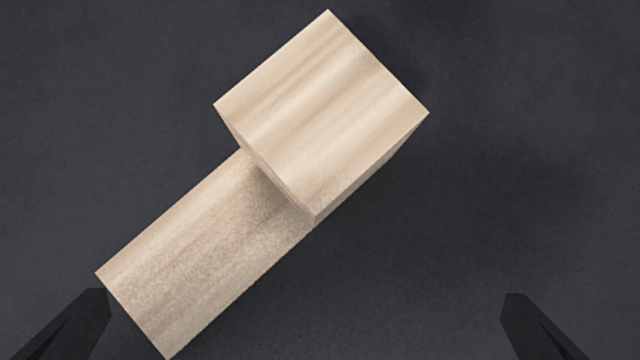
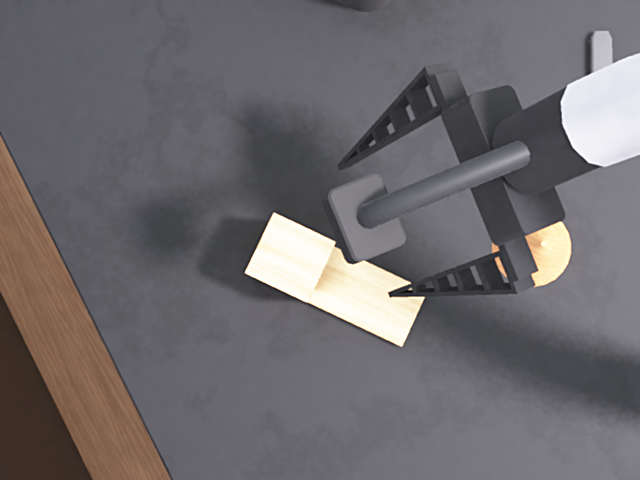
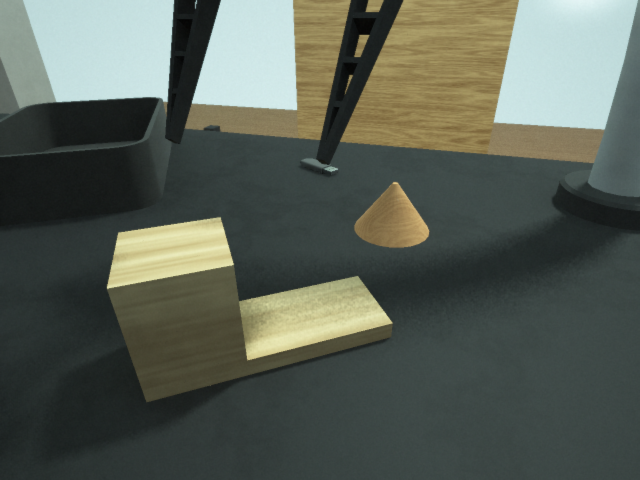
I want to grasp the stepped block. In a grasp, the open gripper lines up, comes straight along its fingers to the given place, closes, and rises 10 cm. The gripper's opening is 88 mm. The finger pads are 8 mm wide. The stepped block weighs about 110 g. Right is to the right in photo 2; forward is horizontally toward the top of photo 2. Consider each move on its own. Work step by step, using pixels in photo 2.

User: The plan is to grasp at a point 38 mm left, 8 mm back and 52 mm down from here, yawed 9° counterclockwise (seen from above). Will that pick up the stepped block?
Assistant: Open fingertips: (282, 193) and (342, 297)
Their height above the table: 43 mm
Way in: clear.
The fingers overlap it by 26 mm from their tips.
They meet a corner or a slope.
That's too steep for friction to hold.
Answer: No.

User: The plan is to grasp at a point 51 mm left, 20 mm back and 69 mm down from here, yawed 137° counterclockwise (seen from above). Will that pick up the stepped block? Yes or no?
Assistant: Open fingertips: (273, 317) and (317, 208)
Their height above the table: 26 mm
Way in: clear.
The fingers overlap it by 49 mm from their tips.
Width at the pads: 47 mm
Once gripped, the pads press on it head-on.
Weight: about 110 g
Center of mass: (307, 267)
The pads can hold that.
Answer: Yes
